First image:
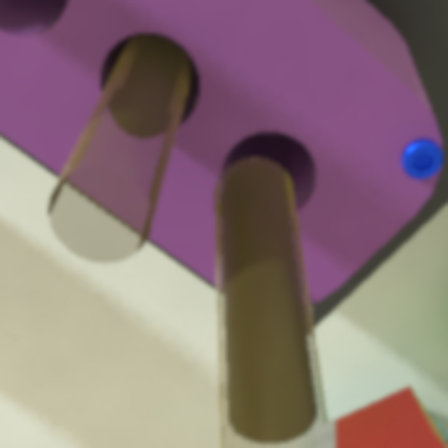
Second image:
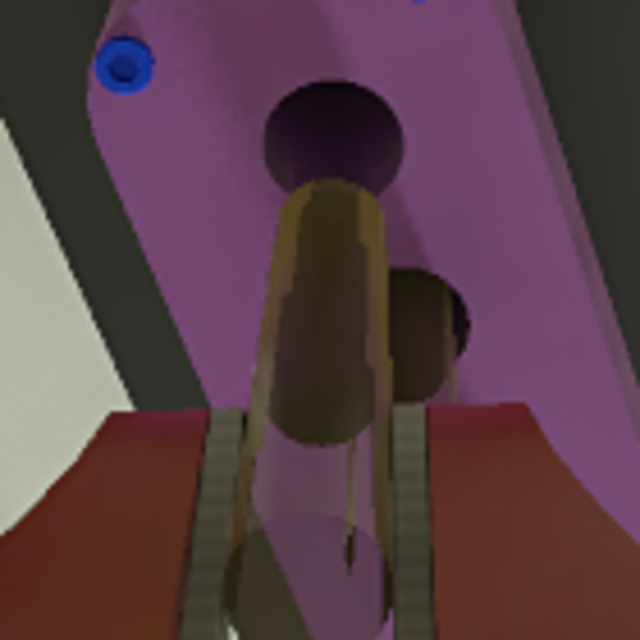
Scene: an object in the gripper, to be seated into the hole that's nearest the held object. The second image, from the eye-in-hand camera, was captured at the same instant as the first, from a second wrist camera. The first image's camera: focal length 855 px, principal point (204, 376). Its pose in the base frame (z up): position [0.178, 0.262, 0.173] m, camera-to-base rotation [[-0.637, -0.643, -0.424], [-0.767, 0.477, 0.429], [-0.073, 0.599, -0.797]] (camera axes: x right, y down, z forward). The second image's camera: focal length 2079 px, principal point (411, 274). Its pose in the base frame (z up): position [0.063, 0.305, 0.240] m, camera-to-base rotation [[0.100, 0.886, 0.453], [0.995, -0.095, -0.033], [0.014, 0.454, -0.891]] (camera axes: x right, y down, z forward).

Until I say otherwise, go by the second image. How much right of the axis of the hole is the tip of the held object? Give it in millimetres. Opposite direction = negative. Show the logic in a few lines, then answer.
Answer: Tip at (331, 228), hole at (333, 146)
Gap along the axis ≈ 10.5 mm
Pushed straight in, it lands at (333, 180)
Its miss has a component of 1.9 px right
Scale that way ≈ 10.66 px/mm
Offset = 1.9 / 10.66 = 0.2 mm
Answer: 0.2
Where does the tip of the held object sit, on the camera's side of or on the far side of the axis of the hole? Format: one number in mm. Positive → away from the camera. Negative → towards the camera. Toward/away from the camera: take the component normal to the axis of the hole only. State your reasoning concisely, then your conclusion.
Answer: The second image: tip at (331, 228), hole at (333, 146)
The first image: tip at (253, 189), hole at (268, 177)
Let g be the gap along the axis, d the offset away from the second image's camera, and s the offset to the right in the second image
s ≈ 0.2 mm
In the second image it looks 7.4 mm out along the axis: 0.4 g + 0.92 d = 7.4
In the first image it looks 1.5 mm out along the axis: 0.4 g - 0.8 d + 0.45 s = 1.5
Solving: g = 10.5 mm, d = 3.5 mm
Answer: 3.5
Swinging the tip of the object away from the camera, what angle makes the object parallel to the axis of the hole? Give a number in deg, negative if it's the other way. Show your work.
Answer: If it were straight, the object would be seen about 26° from end-on
It's seen about 17° from end-on
Its back end leans 26 - 17 = 9° towards the camera, so its tip points away from the camera
Answer: -9
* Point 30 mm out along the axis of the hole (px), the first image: (265, 289)
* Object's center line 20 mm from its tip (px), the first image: (261, 287)
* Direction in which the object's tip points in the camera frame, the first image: [-0.01, -0.69, 0.72]
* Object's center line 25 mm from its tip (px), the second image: (325, 324)
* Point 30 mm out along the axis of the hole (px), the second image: (326, 294)
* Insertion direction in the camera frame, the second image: [-0.01, -0.45, 0.89]
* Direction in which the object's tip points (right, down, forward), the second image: [-0.02, -0.32, 0.95]
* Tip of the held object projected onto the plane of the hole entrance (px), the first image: (255, 157)
